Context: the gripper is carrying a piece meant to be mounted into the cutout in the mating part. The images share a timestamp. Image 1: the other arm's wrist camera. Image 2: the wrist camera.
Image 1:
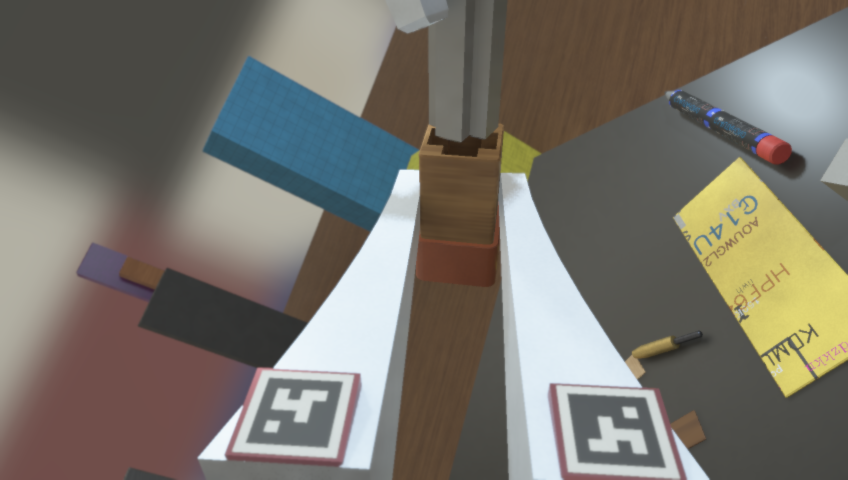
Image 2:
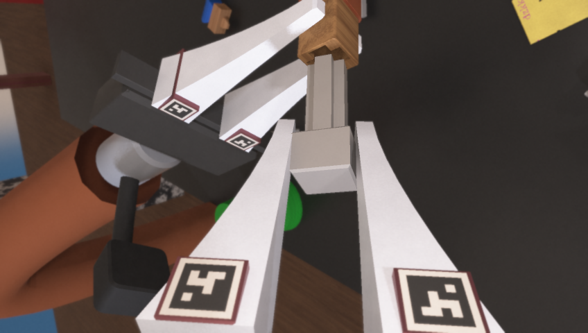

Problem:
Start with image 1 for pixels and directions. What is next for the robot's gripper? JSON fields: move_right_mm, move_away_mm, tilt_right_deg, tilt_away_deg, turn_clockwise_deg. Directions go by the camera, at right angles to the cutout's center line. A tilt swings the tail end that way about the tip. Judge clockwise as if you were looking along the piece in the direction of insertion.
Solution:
{"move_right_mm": 0.0, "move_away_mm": 0.3, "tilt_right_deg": 0, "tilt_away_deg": -1, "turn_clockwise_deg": -21}
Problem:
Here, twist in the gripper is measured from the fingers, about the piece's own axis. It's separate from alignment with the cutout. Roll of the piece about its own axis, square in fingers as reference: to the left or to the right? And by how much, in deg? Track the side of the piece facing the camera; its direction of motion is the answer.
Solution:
right, 14°
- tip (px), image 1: [463, 128]
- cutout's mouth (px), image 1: [463, 138]
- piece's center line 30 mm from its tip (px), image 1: [467, 13]
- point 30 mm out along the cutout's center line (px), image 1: [466, 27]
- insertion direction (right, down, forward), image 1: [0.01, 0.78, 0.62]
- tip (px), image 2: [327, 66]
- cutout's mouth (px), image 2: [328, 60]
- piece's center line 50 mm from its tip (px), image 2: [326, 163]
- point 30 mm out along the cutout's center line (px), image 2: [326, 115]
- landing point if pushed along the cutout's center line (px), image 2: [327, 60]
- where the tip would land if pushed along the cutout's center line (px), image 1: [462, 139]
